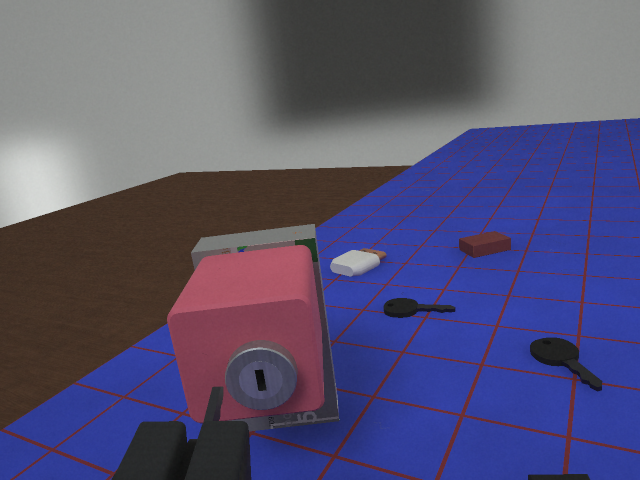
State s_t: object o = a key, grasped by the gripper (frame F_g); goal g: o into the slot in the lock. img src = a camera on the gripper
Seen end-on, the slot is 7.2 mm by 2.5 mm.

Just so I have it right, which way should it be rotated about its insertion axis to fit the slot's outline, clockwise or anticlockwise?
Anticlockwise
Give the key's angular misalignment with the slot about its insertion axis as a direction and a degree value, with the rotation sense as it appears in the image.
clockwise 7 deg
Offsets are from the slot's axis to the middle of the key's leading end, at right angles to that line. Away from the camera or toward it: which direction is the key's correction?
Away from the camera.
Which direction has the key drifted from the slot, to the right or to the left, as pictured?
It has drifted to the left.
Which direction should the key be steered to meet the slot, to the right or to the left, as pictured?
It should be steered to the right.
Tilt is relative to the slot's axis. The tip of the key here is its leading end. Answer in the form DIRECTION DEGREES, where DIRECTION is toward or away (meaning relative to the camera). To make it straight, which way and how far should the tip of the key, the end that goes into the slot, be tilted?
away 6
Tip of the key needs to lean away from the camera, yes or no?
Yes
